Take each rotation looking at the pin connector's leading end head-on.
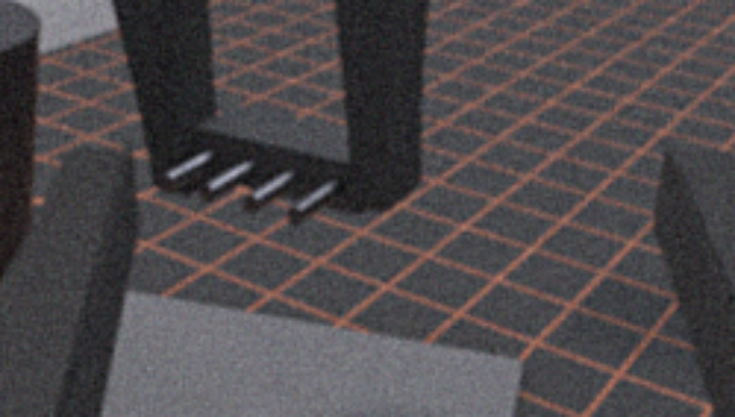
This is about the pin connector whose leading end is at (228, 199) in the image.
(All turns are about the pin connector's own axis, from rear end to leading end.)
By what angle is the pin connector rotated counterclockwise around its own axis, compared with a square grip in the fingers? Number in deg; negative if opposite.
-10
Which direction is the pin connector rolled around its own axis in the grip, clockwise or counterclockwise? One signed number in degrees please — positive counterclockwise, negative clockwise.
-10
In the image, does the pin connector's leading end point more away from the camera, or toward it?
toward
